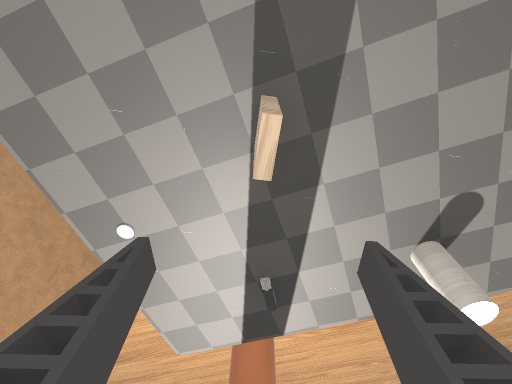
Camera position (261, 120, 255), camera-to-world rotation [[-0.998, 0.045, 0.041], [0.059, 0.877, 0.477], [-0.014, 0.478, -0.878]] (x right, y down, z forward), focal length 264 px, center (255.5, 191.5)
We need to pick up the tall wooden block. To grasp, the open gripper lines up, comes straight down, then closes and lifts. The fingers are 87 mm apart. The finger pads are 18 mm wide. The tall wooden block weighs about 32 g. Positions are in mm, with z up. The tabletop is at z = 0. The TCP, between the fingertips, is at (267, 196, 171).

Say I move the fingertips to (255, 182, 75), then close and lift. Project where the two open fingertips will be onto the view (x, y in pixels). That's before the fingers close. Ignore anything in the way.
(211, 146) and (334, 148)

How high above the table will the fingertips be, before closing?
75 mm

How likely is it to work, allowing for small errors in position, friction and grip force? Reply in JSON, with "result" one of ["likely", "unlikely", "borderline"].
{"result": "borderline"}
